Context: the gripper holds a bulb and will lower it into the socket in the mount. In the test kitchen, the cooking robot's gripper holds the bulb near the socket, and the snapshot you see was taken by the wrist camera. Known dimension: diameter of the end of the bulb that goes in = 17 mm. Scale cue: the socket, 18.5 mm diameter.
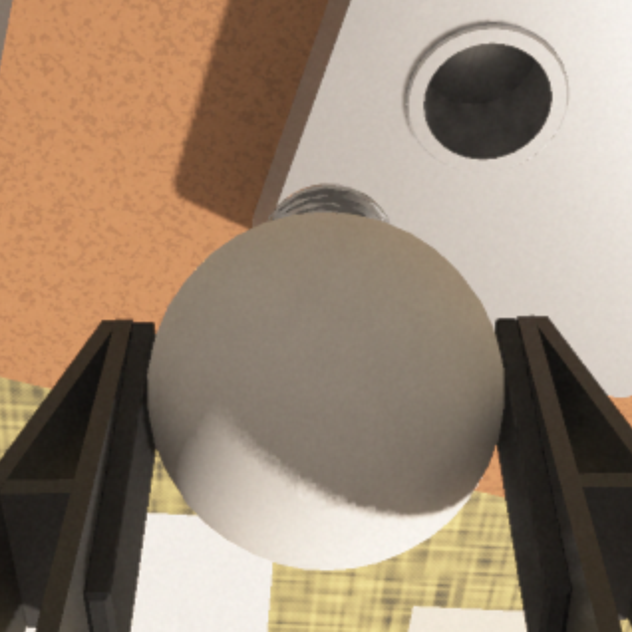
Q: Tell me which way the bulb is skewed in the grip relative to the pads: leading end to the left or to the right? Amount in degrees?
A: 1° right
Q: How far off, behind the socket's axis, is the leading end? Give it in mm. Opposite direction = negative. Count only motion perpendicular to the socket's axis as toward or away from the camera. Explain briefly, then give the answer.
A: Leading end at [329, 245], socket at [487, 103]
Gap along the axis ≈ 36.5 mm
Pushed straight in, it lands at [326, 101]
Its miss has a component of 21.2 px toward the viewer
Scale that way ≈ 6.3 px/mm
Offset = 21.2 / 6.3 = 3.4 mm
Final answer: -3.4
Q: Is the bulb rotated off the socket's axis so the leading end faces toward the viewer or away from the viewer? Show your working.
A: If it were straight, the bulb would be seen about 34° from end-on
It's seen about 22° from end-on
Its back end leans 34 - 22 = 12° toward the viewer, so its leading end points away from the viewer
Final answer: away
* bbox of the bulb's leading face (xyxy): [266, 186, 391, 302]
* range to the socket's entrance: 20.3 cm
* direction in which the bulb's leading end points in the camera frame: [-0.01, -0.50, 0.86]
